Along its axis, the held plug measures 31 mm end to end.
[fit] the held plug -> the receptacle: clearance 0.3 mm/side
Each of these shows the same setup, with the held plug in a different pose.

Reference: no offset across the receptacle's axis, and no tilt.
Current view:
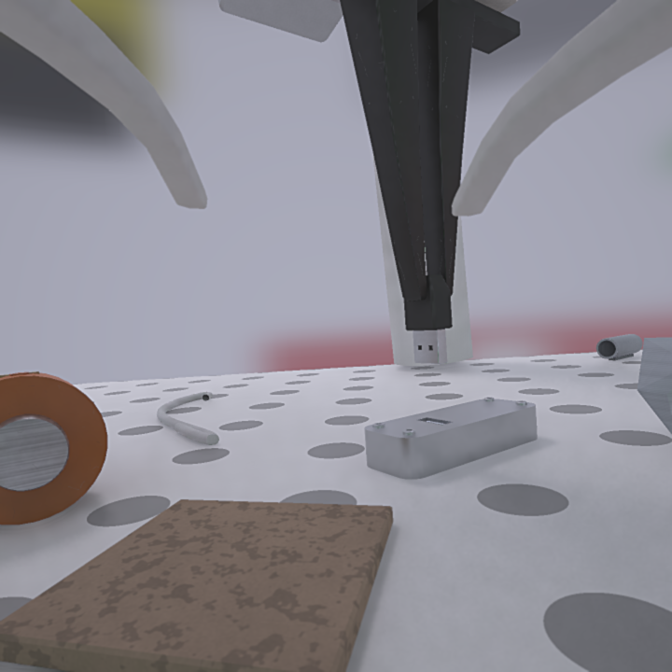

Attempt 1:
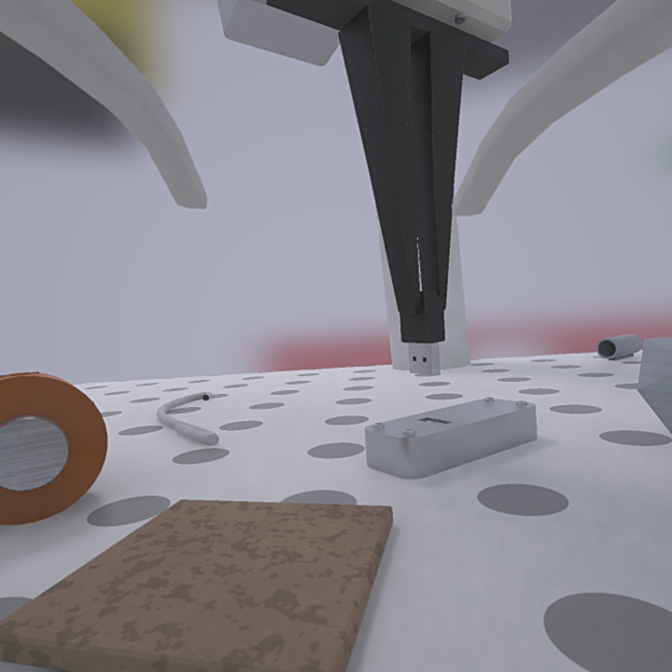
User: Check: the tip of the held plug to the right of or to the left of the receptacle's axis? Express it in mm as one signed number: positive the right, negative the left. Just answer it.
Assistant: -2.4

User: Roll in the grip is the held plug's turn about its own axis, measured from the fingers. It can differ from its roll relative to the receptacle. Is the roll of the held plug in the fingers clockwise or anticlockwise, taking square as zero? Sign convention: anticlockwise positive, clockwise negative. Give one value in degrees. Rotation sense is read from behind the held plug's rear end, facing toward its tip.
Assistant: 0

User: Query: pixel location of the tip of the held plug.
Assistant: (424, 373)

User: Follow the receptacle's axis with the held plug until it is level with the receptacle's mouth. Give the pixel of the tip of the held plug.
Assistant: (427, 416)

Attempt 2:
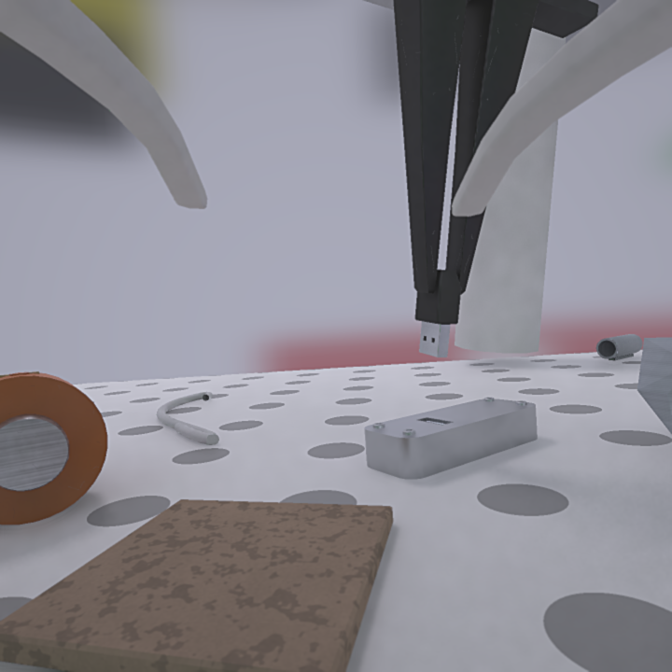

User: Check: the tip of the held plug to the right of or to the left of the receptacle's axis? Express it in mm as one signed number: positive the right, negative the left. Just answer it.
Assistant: 0.9

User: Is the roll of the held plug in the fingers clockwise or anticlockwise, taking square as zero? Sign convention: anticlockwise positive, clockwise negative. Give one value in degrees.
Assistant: 0

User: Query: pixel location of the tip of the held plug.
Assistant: (432, 354)

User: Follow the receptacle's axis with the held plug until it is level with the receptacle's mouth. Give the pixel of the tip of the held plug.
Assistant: (436, 417)

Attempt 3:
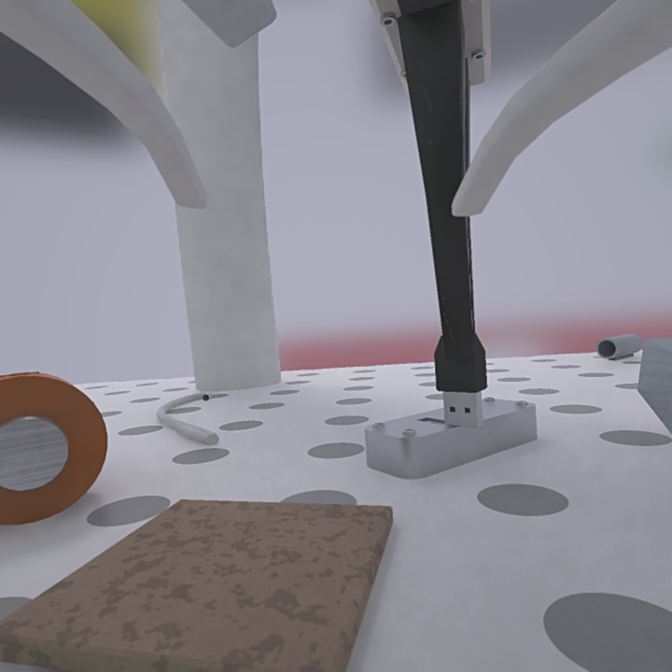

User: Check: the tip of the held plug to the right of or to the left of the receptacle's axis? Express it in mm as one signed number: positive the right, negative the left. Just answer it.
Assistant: 9.9

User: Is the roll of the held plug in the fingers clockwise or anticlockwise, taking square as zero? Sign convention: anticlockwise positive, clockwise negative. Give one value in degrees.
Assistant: -21

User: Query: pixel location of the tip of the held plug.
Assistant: (463, 425)

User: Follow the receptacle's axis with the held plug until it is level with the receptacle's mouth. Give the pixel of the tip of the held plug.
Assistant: (463, 425)
